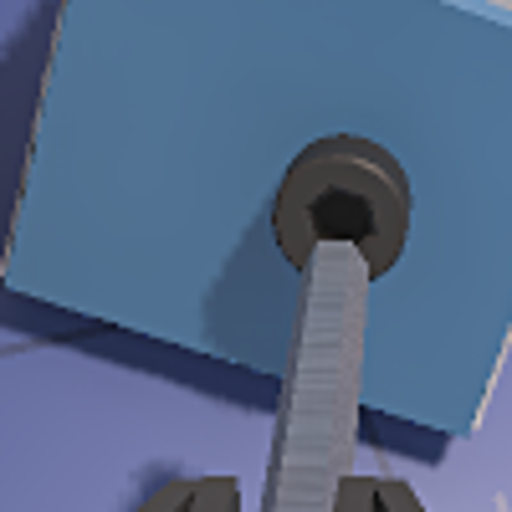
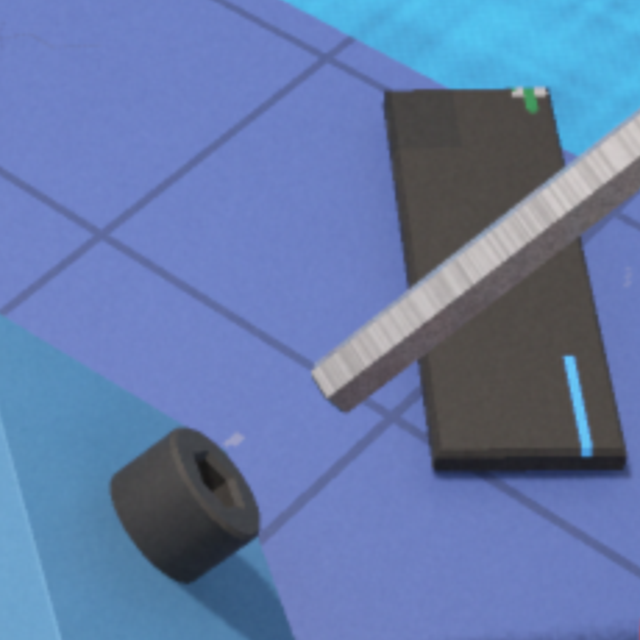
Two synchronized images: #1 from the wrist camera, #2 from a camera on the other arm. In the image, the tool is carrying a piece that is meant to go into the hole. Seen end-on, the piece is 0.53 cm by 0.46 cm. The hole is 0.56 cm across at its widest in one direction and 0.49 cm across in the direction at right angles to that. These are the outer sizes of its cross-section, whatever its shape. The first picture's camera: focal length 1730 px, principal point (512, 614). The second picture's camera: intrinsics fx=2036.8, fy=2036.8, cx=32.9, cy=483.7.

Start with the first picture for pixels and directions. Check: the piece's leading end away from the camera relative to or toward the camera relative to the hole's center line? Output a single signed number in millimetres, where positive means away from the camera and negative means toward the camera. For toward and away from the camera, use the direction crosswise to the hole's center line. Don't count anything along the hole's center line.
-0.4
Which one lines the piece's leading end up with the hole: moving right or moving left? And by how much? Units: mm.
left, 0.6 mm
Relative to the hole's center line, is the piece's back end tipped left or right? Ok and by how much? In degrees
right, 2°
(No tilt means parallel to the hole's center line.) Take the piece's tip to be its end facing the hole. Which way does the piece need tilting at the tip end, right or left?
Right
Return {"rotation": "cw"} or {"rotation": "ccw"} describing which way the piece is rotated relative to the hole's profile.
{"rotation": "ccw"}
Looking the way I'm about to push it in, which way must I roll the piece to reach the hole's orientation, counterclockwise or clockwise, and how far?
Clockwise, 20°.
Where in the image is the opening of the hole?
(340, 223)
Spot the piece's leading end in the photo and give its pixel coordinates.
(336, 267)
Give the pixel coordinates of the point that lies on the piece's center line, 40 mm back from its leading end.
(308, 488)
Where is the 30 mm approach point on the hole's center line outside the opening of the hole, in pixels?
(308, 349)
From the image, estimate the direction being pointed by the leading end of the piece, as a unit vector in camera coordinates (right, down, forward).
[-0.05, -0.50, 0.86]
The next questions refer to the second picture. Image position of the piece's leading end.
(327, 390)
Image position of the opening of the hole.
(219, 480)
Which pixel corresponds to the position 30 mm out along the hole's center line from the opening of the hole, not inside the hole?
(505, 272)
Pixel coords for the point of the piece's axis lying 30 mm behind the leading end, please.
(627, 158)
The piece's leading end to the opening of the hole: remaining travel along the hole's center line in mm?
12.5 mm
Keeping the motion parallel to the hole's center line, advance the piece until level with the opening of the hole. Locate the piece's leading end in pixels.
(214, 473)
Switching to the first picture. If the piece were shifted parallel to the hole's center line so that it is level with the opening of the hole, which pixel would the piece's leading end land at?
(347, 220)
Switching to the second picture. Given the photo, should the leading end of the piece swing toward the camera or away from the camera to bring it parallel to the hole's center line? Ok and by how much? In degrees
away, 1°
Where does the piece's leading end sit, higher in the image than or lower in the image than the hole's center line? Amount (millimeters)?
higher, 0.7 mm
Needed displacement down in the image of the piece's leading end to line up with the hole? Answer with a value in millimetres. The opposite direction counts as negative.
0.7
